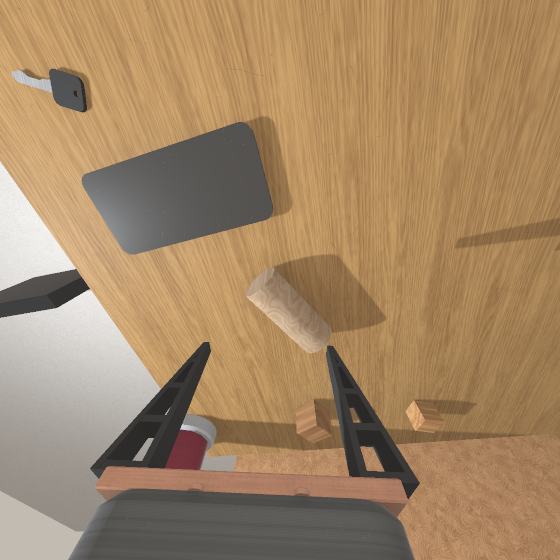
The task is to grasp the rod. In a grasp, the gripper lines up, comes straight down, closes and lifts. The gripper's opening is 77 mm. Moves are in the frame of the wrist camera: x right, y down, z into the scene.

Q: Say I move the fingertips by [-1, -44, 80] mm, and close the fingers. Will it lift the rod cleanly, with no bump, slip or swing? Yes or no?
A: No

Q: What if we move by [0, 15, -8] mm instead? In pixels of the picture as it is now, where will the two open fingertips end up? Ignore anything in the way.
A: [206, 375] and [329, 379]

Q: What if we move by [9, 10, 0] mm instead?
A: [224, 361] and [340, 364]

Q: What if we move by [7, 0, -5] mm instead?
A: [217, 349] and [338, 353]

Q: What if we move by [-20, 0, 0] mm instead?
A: [180, 346] and [296, 350]

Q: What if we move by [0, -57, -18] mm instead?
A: [199, 257] and [333, 260]

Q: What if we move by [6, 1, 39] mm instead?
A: [232, 333] and [323, 335]

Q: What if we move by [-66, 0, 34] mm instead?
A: [144, 333] and [237, 336]

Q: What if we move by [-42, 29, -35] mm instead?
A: [102, 427] and [256, 433]
